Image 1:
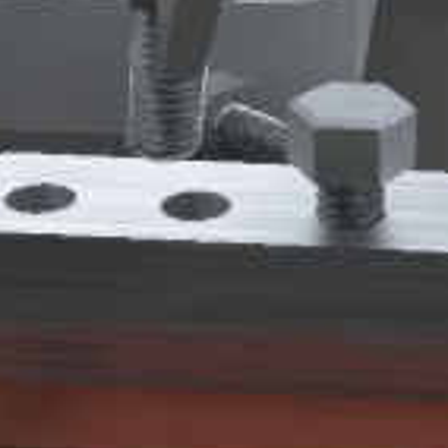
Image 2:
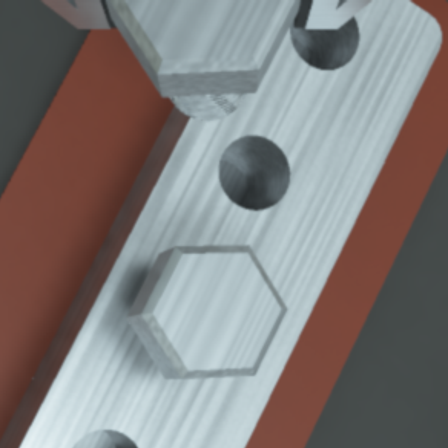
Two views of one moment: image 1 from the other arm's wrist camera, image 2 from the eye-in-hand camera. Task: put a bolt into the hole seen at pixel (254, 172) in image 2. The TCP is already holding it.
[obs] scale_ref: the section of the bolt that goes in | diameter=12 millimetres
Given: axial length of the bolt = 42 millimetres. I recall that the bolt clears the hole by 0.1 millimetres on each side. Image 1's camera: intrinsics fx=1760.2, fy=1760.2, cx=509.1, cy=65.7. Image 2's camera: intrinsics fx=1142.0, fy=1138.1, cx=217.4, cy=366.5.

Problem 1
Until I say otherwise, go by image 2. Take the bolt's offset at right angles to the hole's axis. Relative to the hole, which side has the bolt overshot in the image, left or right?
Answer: Left

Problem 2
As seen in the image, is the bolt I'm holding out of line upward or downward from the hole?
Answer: upward

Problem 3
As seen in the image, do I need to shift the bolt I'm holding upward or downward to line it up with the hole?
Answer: downward

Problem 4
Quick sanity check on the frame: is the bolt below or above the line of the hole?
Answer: Above

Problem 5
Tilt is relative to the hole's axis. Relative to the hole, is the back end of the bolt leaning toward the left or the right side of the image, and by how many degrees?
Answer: Toward the left side, 16 degrees
